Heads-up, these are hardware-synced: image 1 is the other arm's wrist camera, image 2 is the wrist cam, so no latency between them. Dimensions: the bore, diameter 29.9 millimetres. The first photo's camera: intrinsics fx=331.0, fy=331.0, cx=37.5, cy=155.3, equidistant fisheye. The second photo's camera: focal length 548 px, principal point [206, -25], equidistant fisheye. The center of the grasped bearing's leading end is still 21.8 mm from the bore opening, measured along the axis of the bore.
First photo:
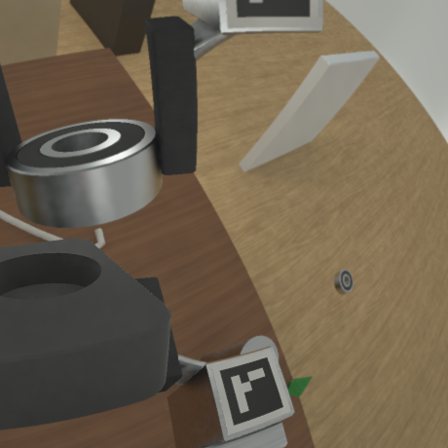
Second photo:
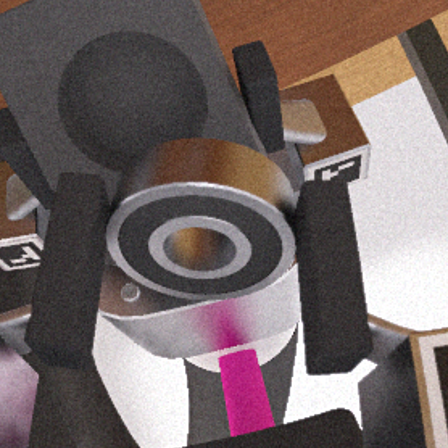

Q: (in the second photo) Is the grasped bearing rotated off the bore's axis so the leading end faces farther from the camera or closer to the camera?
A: closer
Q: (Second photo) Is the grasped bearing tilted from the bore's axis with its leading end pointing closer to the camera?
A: yes
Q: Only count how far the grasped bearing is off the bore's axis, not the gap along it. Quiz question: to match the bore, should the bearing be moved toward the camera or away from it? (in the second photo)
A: Toward it
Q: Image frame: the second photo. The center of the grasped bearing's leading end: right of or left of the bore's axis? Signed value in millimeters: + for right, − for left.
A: 16.0
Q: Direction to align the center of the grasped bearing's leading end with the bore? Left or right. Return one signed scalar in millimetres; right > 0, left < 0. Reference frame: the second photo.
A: -16.0
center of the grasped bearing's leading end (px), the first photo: [88, 187]
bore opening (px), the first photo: [40, 272]
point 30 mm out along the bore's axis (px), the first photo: [28, 150]
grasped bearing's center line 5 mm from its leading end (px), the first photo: [84, 164]
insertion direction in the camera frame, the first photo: [0.09, 1.00, 0.03]
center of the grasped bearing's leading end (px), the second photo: [204, 204]
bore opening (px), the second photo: [131, 105]
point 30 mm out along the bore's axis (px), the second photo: [103, 172]
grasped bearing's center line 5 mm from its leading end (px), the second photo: [201, 227]
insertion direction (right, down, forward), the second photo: [0.01, -0.10, 1.00]
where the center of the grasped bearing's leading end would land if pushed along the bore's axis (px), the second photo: [205, 151]
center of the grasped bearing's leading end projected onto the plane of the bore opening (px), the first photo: [95, 288]
